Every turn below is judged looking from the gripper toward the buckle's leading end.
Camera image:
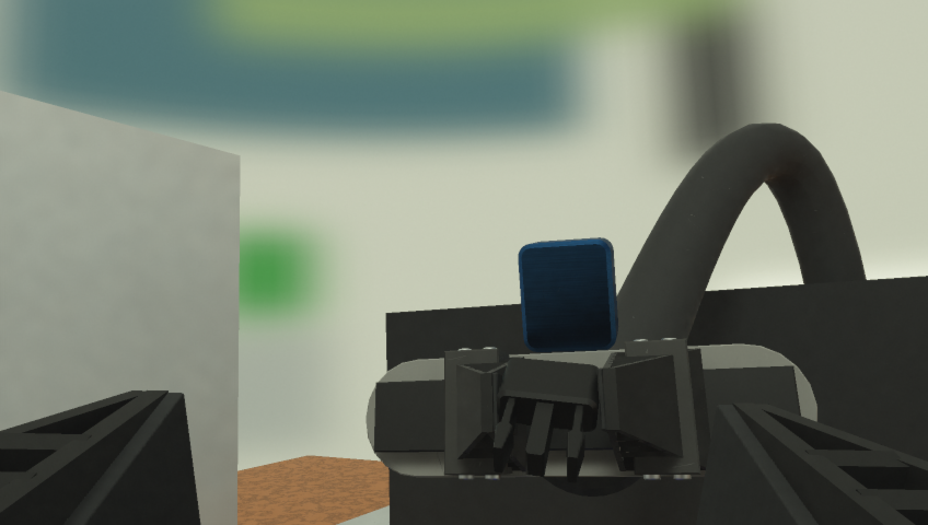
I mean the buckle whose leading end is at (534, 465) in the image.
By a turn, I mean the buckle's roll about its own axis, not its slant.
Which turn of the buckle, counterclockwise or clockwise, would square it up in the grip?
Clockwise
